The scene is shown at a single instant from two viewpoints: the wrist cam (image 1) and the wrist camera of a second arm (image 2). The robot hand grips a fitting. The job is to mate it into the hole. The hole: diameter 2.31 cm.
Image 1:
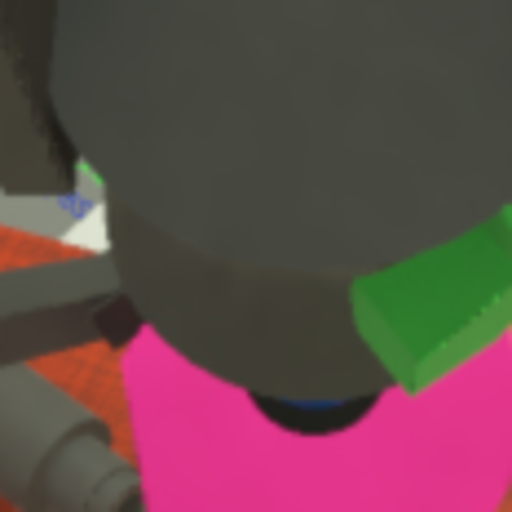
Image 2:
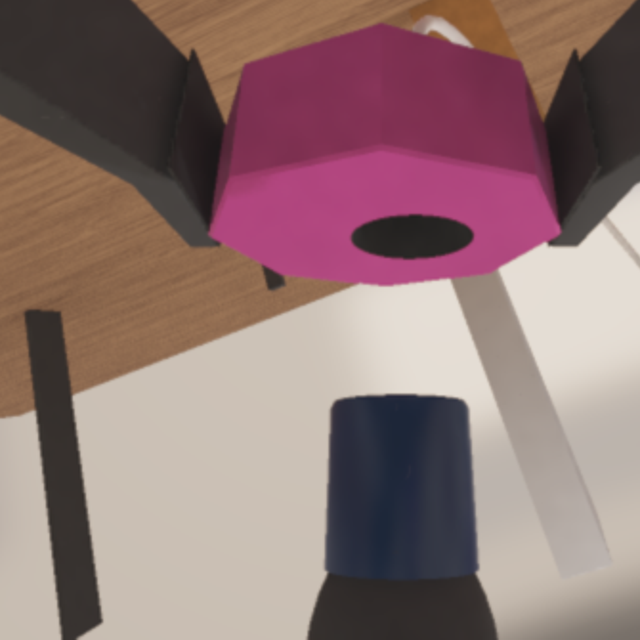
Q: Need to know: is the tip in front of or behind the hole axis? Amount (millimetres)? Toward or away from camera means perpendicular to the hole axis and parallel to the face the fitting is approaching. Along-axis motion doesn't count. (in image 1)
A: 3.4 mm in front

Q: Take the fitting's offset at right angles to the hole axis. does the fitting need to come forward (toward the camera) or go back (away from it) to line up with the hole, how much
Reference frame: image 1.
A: back, 3.4 mm

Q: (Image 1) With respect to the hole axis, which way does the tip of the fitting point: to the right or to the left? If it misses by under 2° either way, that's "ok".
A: ok

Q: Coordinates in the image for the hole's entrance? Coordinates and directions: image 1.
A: (314, 361)

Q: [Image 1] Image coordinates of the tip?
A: (314, 326)

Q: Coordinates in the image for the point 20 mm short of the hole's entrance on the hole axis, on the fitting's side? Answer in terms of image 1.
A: (315, 322)

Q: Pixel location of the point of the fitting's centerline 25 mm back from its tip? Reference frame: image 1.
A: (315, 263)

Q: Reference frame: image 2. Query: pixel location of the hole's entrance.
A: (412, 238)

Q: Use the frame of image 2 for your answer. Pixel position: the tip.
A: (399, 402)

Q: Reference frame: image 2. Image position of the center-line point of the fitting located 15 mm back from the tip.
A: (400, 508)

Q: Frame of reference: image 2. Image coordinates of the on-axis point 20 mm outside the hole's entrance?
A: (414, 348)

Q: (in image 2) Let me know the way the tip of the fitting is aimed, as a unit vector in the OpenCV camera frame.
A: [0.00, -0.89, 0.45]

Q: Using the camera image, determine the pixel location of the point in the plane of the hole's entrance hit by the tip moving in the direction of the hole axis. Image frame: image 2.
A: (397, 235)

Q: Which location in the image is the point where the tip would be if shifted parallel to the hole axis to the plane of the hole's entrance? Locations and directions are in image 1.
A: (314, 383)
